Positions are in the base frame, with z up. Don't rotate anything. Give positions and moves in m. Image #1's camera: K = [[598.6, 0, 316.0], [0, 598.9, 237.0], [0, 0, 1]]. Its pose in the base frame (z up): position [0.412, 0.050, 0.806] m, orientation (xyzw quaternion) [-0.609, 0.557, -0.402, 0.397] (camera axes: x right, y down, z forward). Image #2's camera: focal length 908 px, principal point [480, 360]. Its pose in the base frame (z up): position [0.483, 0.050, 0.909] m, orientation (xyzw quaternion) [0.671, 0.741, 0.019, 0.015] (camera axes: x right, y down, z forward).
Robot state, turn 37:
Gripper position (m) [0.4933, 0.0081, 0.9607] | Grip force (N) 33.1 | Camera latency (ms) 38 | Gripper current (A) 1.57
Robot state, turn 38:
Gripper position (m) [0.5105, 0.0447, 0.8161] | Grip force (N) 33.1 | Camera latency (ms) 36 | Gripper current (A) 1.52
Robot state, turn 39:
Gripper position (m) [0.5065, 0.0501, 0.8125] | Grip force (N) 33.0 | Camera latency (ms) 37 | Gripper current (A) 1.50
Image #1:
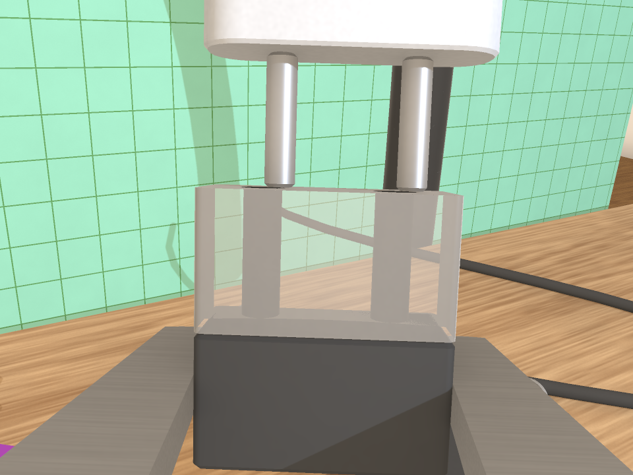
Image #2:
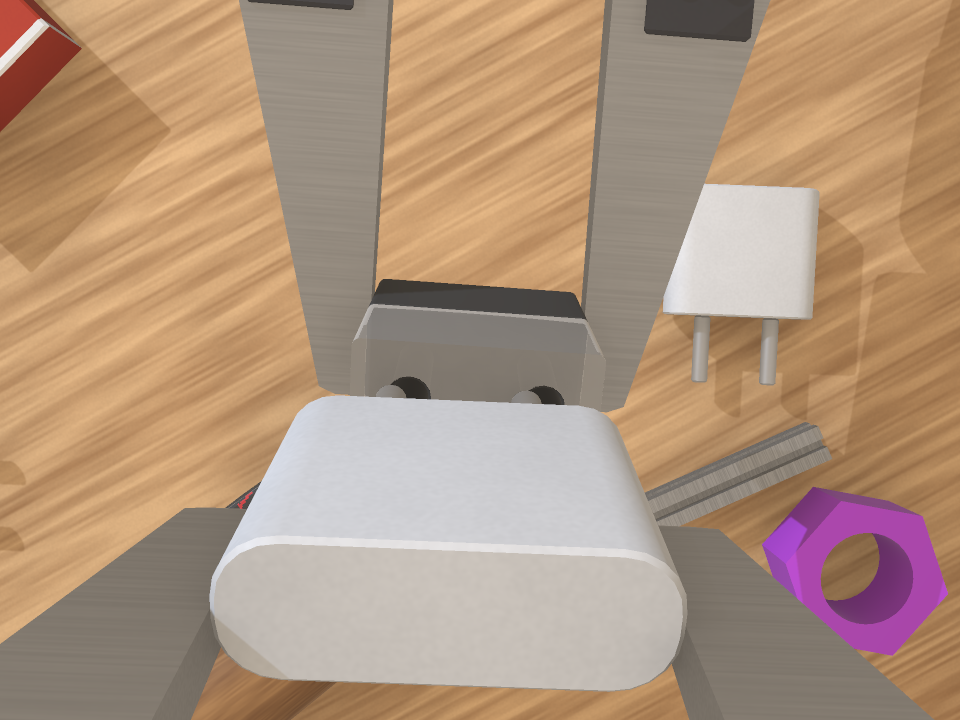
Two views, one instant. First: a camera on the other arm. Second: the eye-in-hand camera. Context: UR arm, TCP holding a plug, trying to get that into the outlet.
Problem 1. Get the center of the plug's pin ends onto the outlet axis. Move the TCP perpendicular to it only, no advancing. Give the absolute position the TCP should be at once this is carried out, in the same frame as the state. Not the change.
[0.5065, 0.0525, 0.8124]
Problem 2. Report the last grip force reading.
33.0 N
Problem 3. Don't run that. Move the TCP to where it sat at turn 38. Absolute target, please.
[0.5105, 0.0447, 0.8161]
